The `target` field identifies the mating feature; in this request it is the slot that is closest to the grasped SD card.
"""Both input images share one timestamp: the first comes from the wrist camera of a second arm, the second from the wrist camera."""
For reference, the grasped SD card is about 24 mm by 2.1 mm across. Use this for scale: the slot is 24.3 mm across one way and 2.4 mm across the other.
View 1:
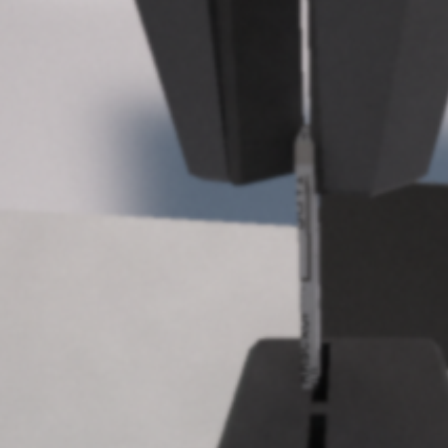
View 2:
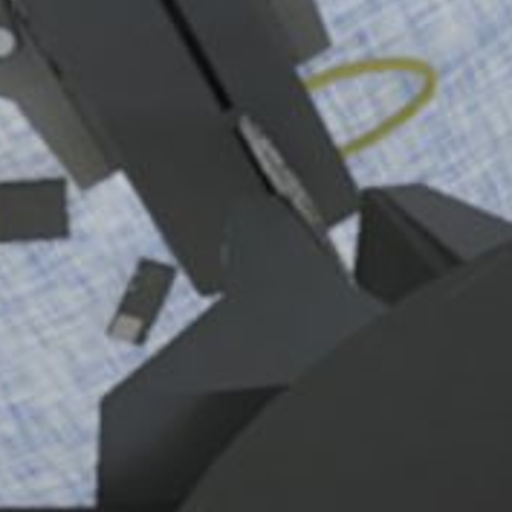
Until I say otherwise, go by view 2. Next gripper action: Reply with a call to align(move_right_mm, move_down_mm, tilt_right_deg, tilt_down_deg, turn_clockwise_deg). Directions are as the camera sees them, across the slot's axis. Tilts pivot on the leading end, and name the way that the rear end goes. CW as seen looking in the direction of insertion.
align(0.0, 2.7, 0, 0, 1)

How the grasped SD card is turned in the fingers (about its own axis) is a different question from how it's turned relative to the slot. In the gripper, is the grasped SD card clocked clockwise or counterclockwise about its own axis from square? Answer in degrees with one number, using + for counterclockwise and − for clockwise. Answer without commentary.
31
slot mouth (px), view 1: (321, 370)
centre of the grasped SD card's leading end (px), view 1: (312, 357)
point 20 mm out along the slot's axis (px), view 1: (319, 242)
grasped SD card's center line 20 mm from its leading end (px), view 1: (309, 224)
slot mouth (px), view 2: (269, 181)
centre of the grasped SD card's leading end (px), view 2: (275, 173)
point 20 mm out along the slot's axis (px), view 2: (301, 230)
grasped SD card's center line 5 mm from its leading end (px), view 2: (282, 184)
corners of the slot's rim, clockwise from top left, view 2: (231, 129), (244, 121), (304, 230), (292, 237)
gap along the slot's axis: 3 mm
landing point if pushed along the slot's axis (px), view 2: (270, 166)
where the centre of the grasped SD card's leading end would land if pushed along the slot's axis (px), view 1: (312, 376)
